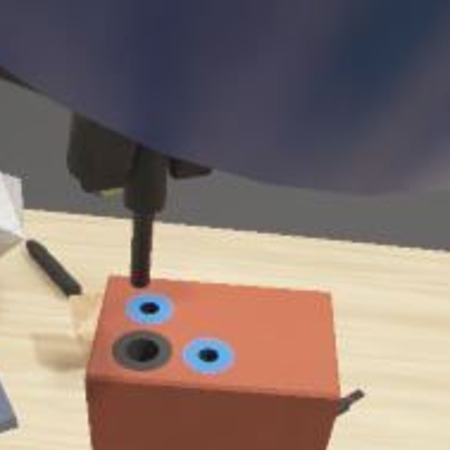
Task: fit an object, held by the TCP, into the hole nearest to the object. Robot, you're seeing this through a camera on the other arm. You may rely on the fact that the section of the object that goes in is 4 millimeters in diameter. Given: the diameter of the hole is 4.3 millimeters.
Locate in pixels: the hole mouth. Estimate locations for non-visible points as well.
x=149, y=308
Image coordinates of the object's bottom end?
x=139, y=285
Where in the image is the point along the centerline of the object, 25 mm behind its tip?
x=146, y=165
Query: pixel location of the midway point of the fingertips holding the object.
x=143, y=161
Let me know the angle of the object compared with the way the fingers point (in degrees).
34°
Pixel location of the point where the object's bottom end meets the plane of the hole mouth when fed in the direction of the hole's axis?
x=139, y=314
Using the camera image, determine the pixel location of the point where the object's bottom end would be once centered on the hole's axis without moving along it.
x=149, y=279
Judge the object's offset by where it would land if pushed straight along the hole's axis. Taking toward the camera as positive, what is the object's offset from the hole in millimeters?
2 mm
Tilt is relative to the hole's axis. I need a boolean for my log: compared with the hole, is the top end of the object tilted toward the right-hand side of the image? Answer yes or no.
yes
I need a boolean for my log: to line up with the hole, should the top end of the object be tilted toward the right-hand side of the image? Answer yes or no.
no
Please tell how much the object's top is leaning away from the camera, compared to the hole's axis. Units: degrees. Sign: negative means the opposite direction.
0
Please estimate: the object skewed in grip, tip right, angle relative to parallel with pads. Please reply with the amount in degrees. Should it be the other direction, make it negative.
-4
